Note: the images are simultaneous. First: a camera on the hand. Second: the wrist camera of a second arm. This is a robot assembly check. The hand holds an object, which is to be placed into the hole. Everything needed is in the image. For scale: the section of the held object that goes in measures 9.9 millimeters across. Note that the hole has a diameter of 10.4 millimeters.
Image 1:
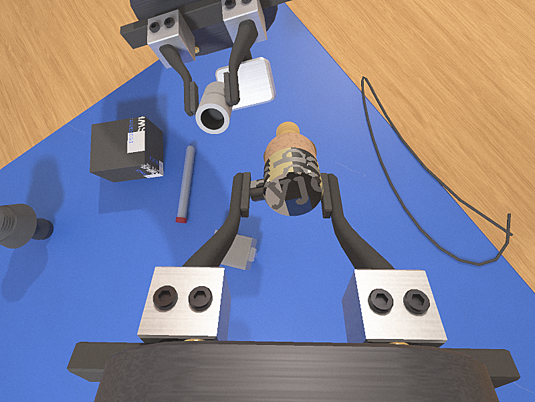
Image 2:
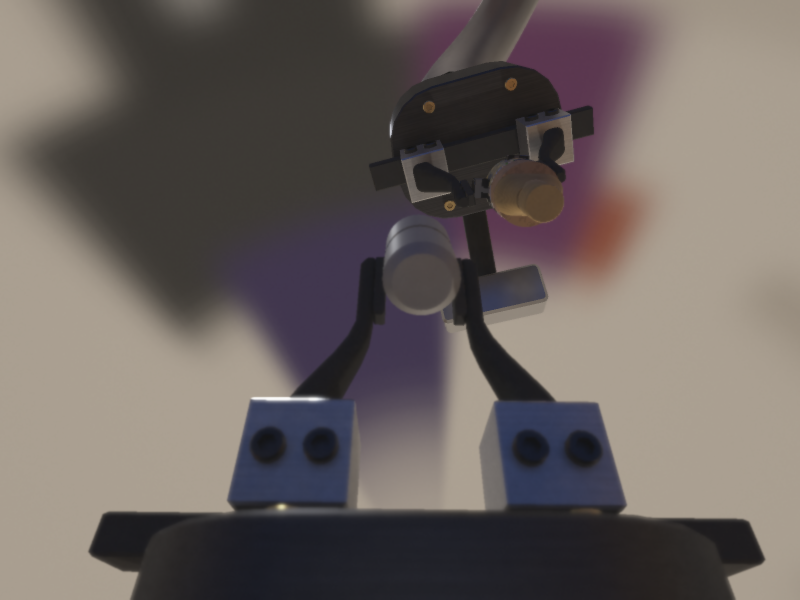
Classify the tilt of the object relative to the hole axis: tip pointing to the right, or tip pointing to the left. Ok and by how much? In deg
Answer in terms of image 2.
2° left

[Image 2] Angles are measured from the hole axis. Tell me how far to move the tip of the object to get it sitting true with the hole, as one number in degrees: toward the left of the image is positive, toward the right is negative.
-2°

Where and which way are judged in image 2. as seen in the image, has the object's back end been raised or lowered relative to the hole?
it's been lowered.

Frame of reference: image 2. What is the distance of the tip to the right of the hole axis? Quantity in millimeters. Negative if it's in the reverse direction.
32

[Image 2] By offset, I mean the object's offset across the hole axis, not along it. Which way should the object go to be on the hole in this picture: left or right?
left

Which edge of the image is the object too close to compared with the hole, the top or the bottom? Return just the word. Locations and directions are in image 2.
top

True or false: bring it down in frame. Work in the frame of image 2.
True
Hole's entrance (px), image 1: x=212, y=119
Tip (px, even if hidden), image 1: x=287, y=131
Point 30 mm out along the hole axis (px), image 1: x=201, y=158
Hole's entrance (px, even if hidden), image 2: x=417, y=246
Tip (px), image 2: x=544, y=203
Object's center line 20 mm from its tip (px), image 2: x=527, y=194
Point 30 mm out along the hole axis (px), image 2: x=414, y=218
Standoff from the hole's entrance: 11 mm
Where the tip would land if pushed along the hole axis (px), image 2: x=557, y=212
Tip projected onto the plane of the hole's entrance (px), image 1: x=287, y=119

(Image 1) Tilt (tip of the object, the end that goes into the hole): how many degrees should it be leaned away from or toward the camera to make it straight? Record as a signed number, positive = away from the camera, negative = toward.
-4°

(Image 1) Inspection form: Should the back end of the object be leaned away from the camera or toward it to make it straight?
The back end should be leaned 4° away from the camera.
